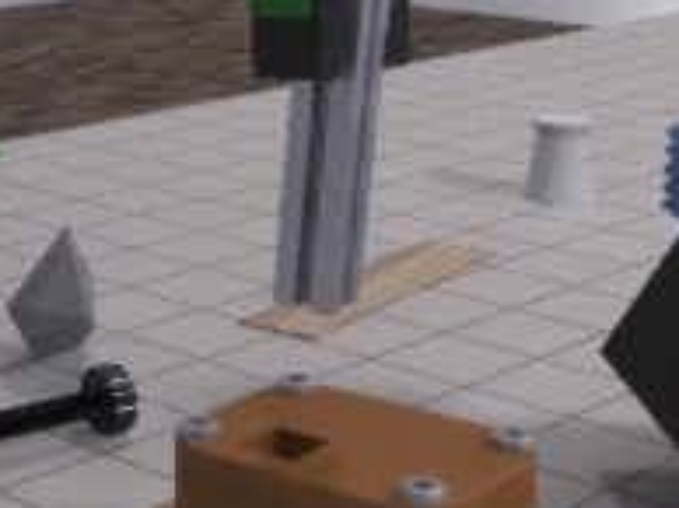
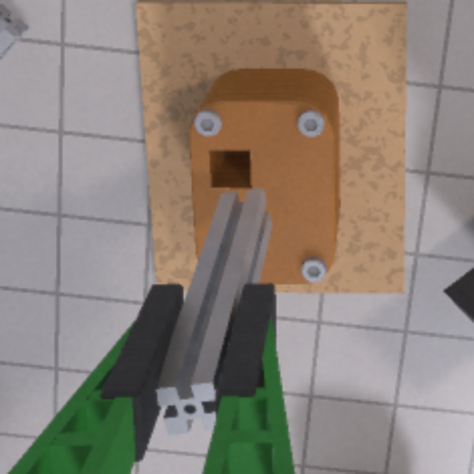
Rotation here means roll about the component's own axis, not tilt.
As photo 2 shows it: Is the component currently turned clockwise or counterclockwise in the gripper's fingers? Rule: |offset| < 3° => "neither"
Counterclockwise

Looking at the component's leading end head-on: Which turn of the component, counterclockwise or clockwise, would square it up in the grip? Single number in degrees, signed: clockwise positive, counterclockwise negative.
-10
